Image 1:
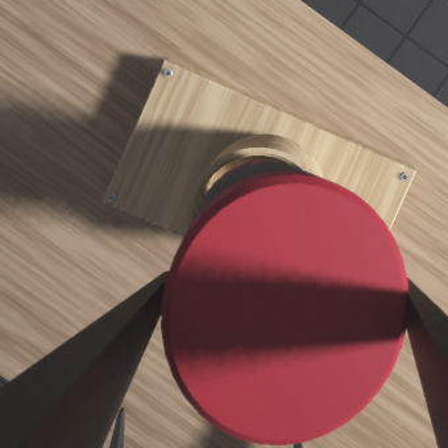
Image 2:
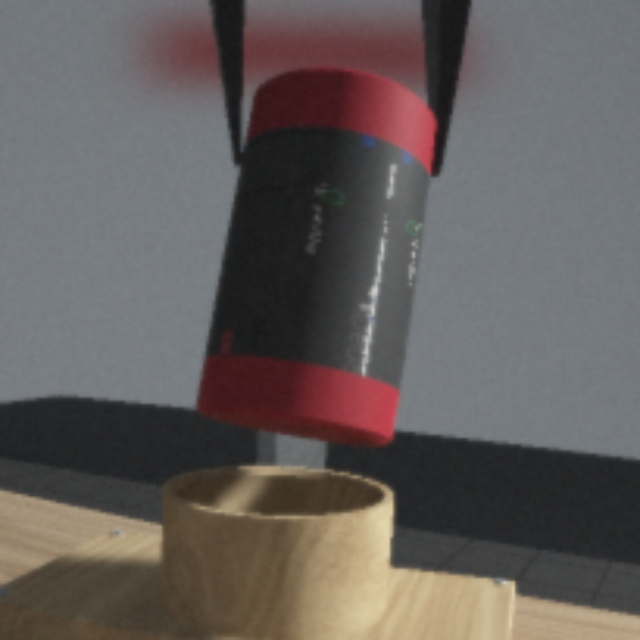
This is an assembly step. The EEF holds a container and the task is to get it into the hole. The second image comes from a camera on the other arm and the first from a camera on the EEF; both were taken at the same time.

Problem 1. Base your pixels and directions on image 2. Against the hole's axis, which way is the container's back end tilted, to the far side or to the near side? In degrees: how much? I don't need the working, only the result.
far side, 13°

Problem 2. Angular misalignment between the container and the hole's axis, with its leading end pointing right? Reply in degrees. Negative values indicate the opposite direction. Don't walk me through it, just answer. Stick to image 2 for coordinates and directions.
-8

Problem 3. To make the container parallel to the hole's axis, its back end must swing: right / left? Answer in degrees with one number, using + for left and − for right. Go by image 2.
8

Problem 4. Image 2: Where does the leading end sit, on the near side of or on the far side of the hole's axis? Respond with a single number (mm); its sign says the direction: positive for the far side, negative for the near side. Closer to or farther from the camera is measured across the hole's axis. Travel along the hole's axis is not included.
2.8
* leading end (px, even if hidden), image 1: [262, 226]
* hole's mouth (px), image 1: [257, 217]
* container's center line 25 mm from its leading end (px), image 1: [266, 237]
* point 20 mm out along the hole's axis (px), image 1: [252, 233]
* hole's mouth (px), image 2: [277, 488]
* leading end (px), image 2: [292, 430]
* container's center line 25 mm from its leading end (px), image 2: [306, 349]
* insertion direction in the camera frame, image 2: [-0.02, 0.98, 0.18]
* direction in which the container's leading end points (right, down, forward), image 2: [-0.18, 0.98, -0.02]
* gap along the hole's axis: 17.8 mm
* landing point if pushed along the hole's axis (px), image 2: [290, 487]
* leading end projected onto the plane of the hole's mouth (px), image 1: [266, 213]

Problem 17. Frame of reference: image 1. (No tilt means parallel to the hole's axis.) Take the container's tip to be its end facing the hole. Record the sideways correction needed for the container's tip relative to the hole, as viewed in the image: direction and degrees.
Right, 6°

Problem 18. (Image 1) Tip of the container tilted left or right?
Left

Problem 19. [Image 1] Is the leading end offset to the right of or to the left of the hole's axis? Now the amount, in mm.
right, 3.3 mm

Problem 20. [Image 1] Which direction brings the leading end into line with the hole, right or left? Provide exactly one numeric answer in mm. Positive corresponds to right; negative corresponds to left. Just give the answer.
-3.3
